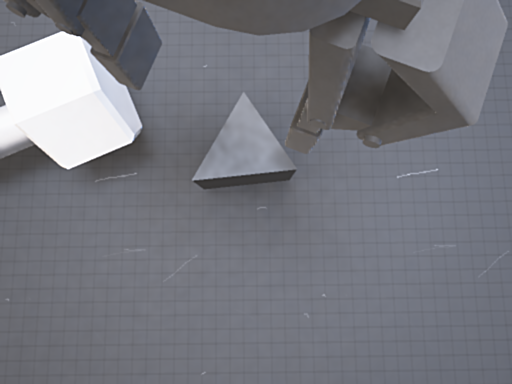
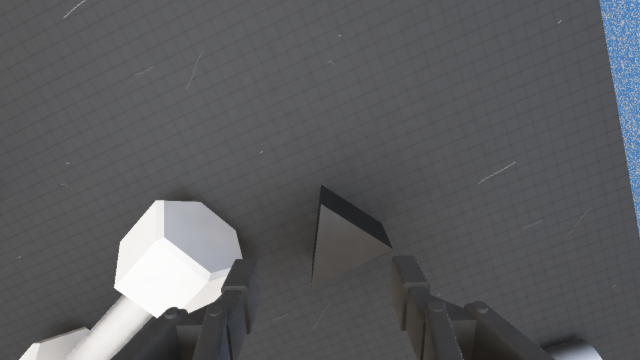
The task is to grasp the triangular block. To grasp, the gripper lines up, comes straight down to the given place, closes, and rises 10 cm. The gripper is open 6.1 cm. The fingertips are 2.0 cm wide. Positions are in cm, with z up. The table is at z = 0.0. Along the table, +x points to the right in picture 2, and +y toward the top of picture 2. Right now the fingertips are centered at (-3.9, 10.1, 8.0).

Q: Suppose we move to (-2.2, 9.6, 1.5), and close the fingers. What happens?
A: It's held firmly, and lifts cleanly.

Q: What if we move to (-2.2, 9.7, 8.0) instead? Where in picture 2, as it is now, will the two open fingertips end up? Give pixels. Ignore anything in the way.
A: (295, 287) and (426, 285)

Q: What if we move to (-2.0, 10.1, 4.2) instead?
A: (304, 242) and (410, 239)

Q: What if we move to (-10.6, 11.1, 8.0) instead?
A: (111, 262) and (244, 259)

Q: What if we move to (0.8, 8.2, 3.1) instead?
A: (349, 261) and (446, 259)
